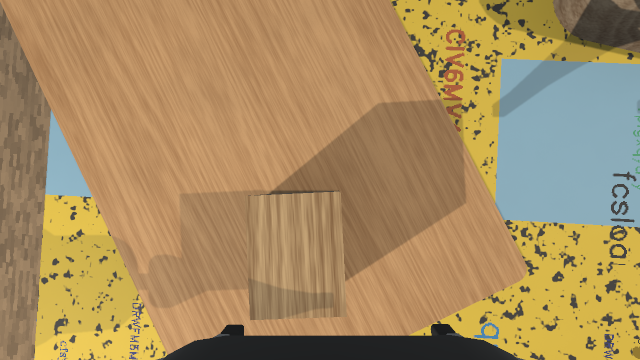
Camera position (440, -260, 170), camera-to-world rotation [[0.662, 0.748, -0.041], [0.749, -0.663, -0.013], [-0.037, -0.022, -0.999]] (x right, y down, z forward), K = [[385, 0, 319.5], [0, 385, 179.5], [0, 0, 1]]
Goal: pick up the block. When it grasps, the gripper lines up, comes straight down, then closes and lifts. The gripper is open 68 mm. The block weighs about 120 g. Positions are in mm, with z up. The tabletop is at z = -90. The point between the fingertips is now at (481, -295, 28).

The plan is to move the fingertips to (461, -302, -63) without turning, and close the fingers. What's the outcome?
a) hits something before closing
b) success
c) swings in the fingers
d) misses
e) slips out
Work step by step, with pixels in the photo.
Open fingertips: (248, 260) and (361, 259)
Their height above the table: 27 mm
Way in: clear.
The fingers overlap it by 41 mm from their tips.
Width at the pads: 47 mm
Once gripped, the pads press on it head-on.
Weight: about 120 g
Center of mass: (301, 245), 10 mm horizontally from the middle of where it's gripped
The pads can hold that.
Answer: b
